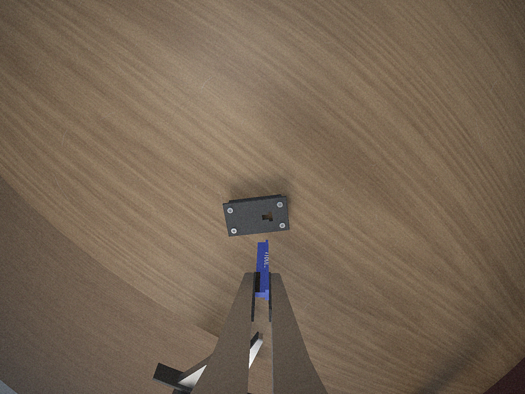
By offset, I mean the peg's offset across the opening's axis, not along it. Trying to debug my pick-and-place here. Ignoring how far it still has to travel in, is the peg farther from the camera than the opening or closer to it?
Farther
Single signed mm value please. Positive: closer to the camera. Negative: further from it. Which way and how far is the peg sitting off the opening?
-4.5
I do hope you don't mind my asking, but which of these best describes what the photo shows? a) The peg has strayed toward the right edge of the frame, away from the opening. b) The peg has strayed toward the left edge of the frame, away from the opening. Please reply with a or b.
b
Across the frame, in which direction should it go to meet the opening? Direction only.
right
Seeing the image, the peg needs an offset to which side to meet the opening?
The right
